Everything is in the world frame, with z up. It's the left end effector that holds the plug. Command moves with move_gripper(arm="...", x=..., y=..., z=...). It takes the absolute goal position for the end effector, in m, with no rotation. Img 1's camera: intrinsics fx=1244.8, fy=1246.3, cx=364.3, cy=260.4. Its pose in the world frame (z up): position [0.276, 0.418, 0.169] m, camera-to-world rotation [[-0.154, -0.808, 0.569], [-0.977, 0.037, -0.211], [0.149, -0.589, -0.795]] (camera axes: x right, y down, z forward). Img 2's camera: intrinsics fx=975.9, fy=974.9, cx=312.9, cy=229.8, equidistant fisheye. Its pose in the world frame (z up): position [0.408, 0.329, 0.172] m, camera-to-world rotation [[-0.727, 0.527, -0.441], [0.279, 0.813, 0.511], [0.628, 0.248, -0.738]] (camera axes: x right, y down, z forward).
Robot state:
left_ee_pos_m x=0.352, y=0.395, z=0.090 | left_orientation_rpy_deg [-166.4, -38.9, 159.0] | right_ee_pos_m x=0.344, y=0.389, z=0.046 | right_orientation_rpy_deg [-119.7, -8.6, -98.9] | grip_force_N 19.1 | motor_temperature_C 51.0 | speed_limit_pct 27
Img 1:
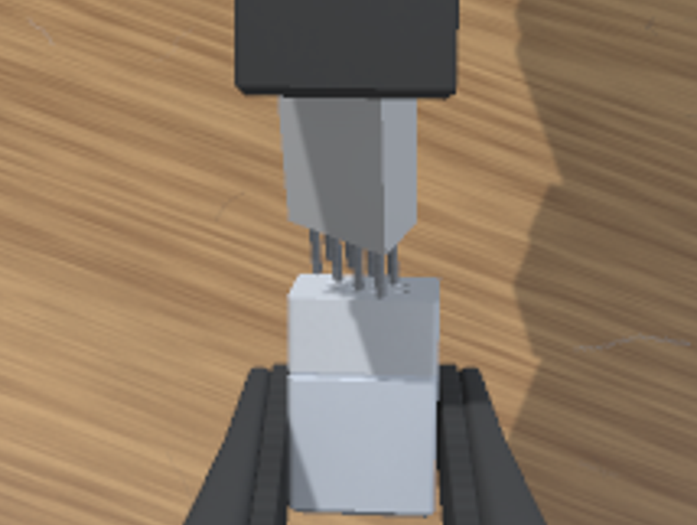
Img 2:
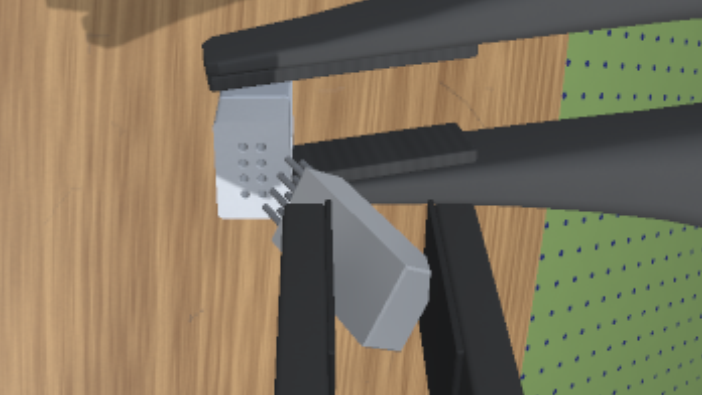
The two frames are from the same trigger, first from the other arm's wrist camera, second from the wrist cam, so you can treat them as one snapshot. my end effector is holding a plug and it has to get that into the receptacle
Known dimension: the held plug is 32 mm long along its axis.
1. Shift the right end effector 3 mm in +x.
move_gripper(arm="right", x=0.347, y=0.389, z=0.046)
